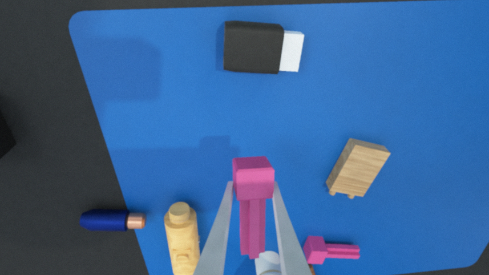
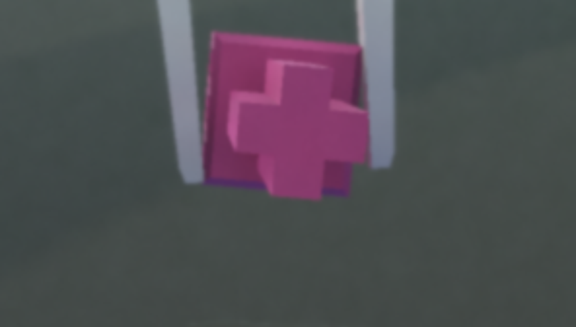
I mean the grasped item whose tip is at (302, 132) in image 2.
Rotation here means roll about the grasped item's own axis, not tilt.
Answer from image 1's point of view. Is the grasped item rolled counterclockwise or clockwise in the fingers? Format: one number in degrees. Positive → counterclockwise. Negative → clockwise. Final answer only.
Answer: +10
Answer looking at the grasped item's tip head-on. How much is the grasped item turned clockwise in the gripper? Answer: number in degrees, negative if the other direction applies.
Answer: +10
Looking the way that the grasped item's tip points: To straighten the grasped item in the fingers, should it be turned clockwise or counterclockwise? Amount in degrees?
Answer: clockwise, 10°
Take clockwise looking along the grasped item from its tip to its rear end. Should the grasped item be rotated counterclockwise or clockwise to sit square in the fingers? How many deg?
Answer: counterclockwise, 10°
